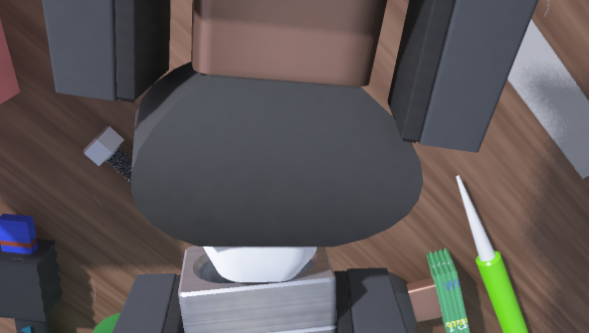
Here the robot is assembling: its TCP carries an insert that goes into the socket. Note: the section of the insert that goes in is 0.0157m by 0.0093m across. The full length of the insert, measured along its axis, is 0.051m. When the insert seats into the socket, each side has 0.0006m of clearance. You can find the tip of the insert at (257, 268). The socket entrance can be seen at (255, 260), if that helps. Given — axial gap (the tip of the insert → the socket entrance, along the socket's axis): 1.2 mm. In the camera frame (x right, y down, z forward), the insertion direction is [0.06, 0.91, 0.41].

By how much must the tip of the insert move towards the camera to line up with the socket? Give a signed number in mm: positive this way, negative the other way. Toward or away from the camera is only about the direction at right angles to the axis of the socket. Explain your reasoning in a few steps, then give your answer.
Leading end at (257, 268), socket at (255, 260)
Gap along the axis ≈ 1.2 mm
Pushed straight in, it lands at (258, 275)
Its miss has a component of 15.0 px nearer to the camera
Scale that way ≈ 3.21 px/mm
Offset = 15.0 / 3.21 = 4.7 mm
Final answer: -4.7

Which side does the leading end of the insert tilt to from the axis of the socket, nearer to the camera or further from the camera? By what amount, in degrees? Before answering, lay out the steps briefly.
If it were straight, the insert would be seen about 62° from end-on
It's seen about 57° from end-on
Its rear end leans 62 - 57 = 5° nearer to the camera, so its leading end points further from the camera
Final answer: 5° further

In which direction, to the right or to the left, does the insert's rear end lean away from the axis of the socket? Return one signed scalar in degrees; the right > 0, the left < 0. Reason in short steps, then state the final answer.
Leading end at (257, 268)
30 mm back along its center line: (283, 48)
If it were straight, that would be at (235, 44)
The difference has a component of 46.4 px to the right
At about 8.6 px/mm, that's 46.4 / 8.6 = 5.4 mm
Its rear end leans asin(5.4 / 30) = 10° that way, so its leading end points to the left
Final answer: +10

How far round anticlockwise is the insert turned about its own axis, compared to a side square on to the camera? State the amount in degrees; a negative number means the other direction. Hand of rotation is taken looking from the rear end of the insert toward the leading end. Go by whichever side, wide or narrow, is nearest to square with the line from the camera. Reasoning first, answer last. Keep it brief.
Across its leading end, its midline runs from (217, 268) to (296, 268)
Square to the camera, that would run from (217, 263) to (297, 272)
So it's rolled about 13° anticlockwise
Final answer: +13

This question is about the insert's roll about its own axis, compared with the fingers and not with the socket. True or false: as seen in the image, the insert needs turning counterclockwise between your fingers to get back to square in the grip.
False

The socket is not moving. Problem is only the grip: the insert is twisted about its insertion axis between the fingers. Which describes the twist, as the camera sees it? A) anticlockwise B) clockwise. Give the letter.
A

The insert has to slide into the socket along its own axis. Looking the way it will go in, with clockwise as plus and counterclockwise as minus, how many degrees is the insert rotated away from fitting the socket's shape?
-7°

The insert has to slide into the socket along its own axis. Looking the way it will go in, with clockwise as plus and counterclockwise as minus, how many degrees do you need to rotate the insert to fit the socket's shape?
+7°
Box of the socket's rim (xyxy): [199, 243, 311, 280]
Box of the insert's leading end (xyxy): [216, 255, 296, 282]
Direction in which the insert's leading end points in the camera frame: [-0.13, 0.87, 0.48]
